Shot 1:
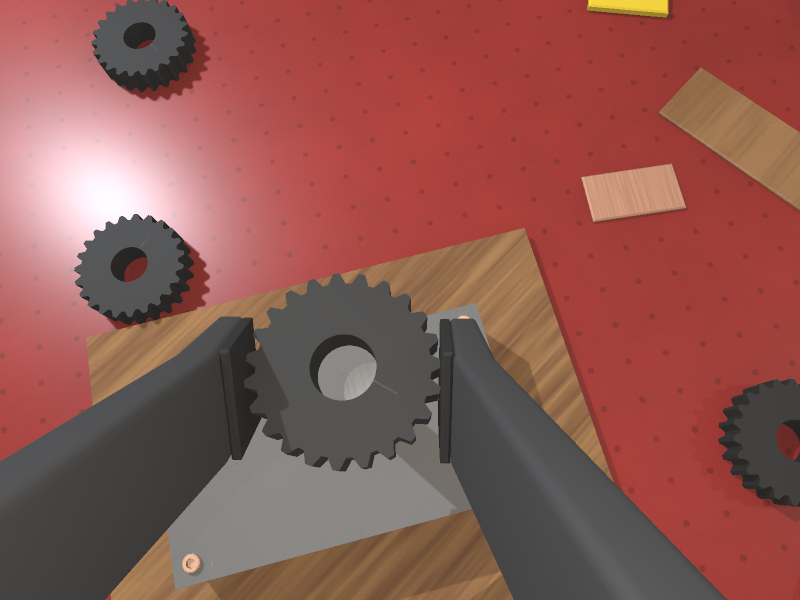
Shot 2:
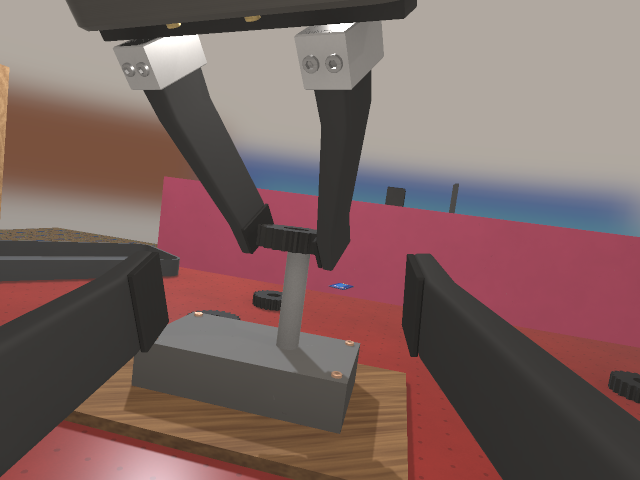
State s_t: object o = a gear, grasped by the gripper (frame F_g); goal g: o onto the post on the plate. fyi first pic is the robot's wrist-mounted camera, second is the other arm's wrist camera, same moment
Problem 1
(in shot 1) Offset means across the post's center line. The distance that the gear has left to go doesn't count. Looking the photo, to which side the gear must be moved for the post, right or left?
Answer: Right
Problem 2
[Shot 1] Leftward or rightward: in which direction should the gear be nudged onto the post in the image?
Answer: Rightward
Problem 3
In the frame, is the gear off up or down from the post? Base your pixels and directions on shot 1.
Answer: up
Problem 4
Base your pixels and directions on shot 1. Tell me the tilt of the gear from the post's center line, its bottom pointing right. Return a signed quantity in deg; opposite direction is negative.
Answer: 0
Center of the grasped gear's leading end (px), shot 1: (348, 375)
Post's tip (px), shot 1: (371, 389)
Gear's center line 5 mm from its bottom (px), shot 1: (345, 371)
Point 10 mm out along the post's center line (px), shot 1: (367, 381)
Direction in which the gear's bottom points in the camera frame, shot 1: [0.03, 0.30, 0.95]
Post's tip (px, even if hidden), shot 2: (299, 250)
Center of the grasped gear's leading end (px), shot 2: (293, 248)
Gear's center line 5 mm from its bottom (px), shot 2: (295, 238)
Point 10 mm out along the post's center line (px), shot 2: (301, 230)
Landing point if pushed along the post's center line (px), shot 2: (293, 248)
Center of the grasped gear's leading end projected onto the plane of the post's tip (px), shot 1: (348, 376)
